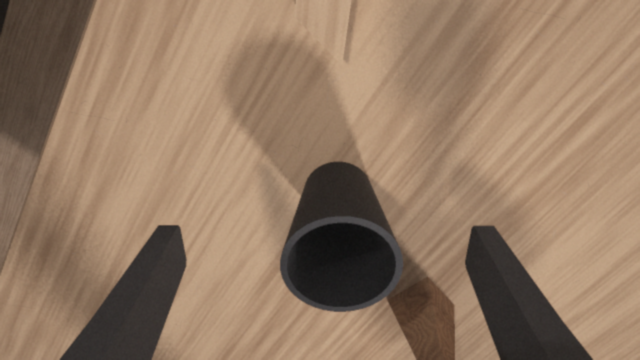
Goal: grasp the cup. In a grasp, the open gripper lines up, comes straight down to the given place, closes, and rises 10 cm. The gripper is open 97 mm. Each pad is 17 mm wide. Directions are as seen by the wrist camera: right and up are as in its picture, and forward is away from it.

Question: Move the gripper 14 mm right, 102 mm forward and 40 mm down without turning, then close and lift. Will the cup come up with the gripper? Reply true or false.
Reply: false

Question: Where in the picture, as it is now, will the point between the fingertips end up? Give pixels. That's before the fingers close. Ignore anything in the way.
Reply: (347, 287)
